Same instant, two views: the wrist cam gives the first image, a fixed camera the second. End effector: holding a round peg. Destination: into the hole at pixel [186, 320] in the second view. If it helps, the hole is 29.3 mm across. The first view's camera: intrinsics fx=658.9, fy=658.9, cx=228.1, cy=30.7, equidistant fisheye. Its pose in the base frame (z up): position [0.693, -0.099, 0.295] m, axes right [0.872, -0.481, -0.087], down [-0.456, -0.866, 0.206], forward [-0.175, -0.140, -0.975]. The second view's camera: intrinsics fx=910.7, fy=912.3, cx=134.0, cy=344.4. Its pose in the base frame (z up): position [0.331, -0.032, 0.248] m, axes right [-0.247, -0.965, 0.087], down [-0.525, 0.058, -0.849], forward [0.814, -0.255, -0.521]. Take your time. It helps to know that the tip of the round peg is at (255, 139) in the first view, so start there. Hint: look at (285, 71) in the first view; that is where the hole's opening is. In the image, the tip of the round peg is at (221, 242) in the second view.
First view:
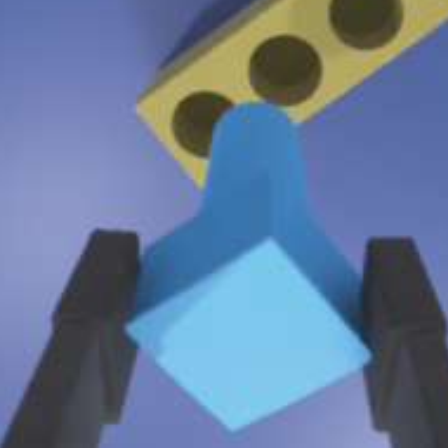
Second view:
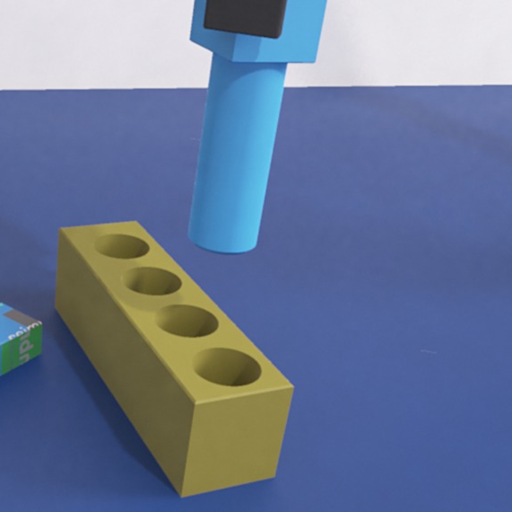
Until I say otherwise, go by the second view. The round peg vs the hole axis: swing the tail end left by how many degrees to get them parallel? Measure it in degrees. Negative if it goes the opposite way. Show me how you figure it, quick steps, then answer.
Tip at (221, 242)
50 mm back along its center line: (240, 122)
If it were straight, that would be at (239, 123)
The difference has a component of 0.8 px right
At about 2.63 px/mm, that's 0.8 / 2.63 = 0.3 mm
Its tail end leans asin(0.3 / 50) = 0° that way
Answer: 0
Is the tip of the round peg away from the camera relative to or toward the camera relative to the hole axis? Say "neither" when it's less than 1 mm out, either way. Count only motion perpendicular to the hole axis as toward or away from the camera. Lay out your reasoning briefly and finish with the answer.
The second view: tip at (221, 242), hole at (186, 320)
The first view: tip at (255, 139), hole at (285, 71)
Let g be the gap along the axis, d the offset away from the second view's camera, and s the offset to the right in the second view
s ≈ 10.1 mm
In the second view it looks 33.2 mm out along the axis: 0.87 g + 0.49 d - 0.01 s = 33.2
In the first view it looks -9.2 mm across the axis (right is positive): 0.99 d + 0.12 s = -9.2
Solving: g = 44.2 mm, d = -10.5 mm
Answer: toward
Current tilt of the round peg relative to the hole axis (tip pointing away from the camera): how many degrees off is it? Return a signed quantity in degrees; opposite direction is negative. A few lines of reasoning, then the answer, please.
Tip at (221, 242)
50 mm back along its center line: (240, 122)
If it were straight, that would be at (239, 123)
The difference has a component of 1.6 px away from the camera
At about 0.8 px/mm, that's 1.6 / 0.8 = 2.0 mm
Its tail end leans asin(2.0 / 50) = 2° that way, so its tip points toward the camera
Answer: -2
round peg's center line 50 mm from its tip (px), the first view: (254, 209)
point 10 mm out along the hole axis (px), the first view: (285, 78)
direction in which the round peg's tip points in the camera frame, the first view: [0.05, -0.21, 0.98]
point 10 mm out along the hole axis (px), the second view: (188, 300)
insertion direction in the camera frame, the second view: [-0.09, 0.85, 0.52]
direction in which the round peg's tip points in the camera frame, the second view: [-0.10, 0.87, 0.49]
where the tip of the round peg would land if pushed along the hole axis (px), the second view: (207, 335)
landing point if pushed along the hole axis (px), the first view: (261, 98)
